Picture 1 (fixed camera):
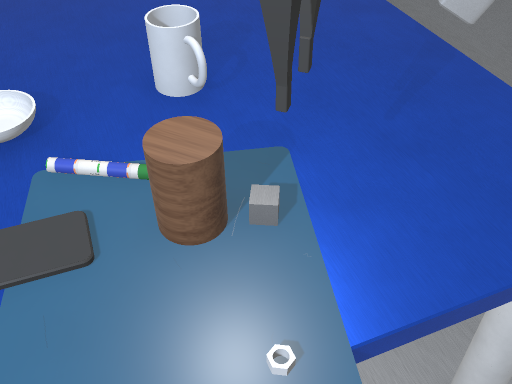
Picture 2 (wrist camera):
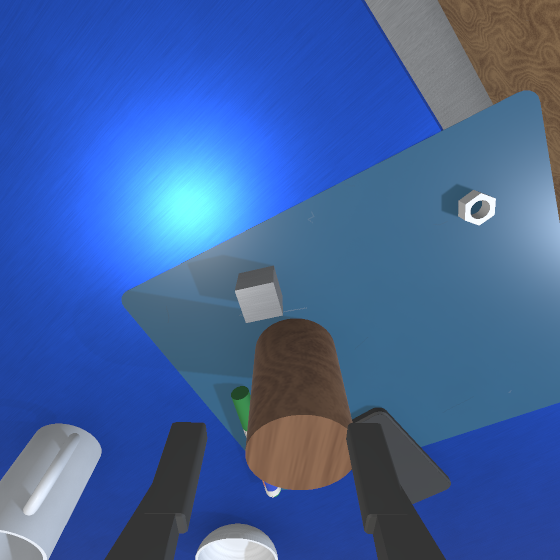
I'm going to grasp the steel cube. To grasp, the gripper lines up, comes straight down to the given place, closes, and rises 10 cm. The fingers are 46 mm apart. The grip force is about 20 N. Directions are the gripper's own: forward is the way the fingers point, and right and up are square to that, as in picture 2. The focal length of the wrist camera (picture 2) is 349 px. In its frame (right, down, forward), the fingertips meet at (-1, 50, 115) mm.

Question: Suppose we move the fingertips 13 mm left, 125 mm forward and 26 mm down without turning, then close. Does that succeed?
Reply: No.
